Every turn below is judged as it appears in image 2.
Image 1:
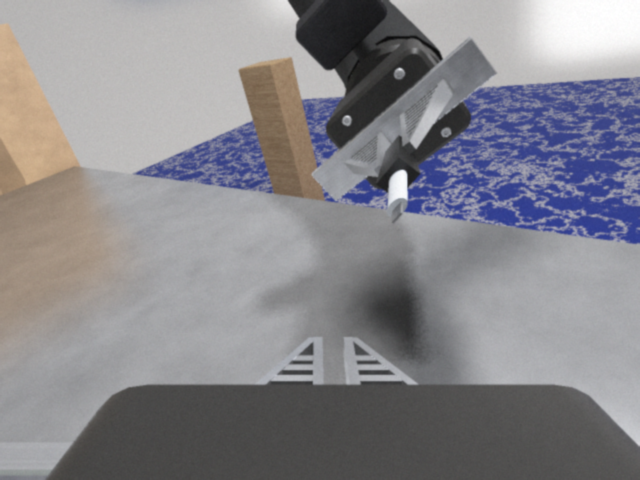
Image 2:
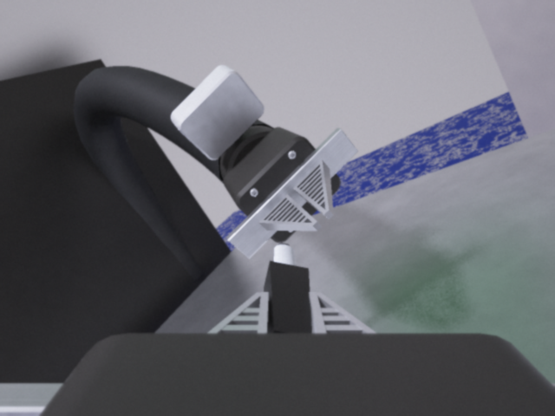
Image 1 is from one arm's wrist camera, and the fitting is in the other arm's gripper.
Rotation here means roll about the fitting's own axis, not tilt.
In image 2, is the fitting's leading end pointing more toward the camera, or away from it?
away
